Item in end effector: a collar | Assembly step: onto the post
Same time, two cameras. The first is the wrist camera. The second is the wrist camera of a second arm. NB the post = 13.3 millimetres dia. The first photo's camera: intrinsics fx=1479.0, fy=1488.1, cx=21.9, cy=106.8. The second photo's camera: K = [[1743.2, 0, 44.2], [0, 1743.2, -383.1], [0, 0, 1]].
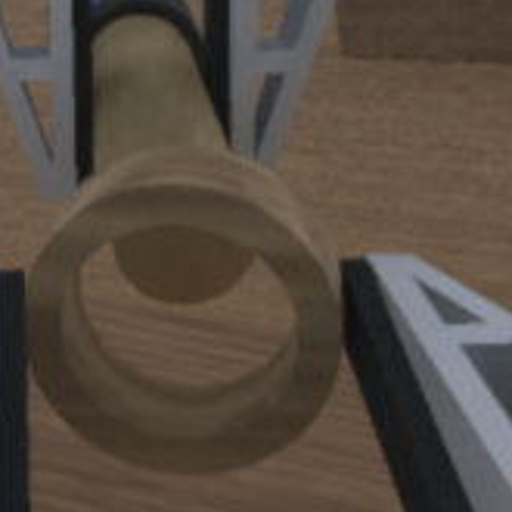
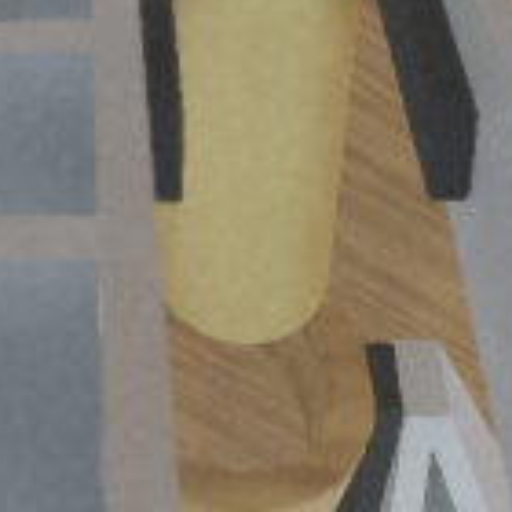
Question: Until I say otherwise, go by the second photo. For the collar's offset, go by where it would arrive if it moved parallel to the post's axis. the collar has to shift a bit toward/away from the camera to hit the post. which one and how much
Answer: away, 0.9 mm
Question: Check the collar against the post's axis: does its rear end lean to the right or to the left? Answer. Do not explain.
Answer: Left
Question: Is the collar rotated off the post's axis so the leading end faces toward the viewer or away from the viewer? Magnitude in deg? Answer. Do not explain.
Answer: Away, 2°
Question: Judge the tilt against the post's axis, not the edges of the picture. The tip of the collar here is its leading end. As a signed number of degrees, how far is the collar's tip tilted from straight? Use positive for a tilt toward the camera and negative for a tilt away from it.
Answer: -2°
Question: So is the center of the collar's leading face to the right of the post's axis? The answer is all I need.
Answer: No
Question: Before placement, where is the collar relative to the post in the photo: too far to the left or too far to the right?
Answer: It's too far to the left.
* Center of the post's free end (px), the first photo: x=185, y=239
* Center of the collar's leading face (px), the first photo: x=189, y=286
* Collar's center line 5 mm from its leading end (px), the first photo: x=183, y=313
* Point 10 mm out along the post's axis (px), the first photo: x=198, y=287
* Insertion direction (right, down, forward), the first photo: [-0.01, -0.32, 0.95]
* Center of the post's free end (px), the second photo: x=240, y=264
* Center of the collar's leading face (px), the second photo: x=223, y=359
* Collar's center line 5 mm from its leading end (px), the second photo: x=209, y=394
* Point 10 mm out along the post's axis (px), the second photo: x=235, y=340
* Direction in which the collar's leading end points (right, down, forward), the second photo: [0.18, -0.81, -0.56]
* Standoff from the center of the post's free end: 11.4 mm
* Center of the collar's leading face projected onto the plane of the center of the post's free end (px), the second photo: x=229, y=274
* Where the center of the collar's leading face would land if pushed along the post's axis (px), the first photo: x=175, y=231
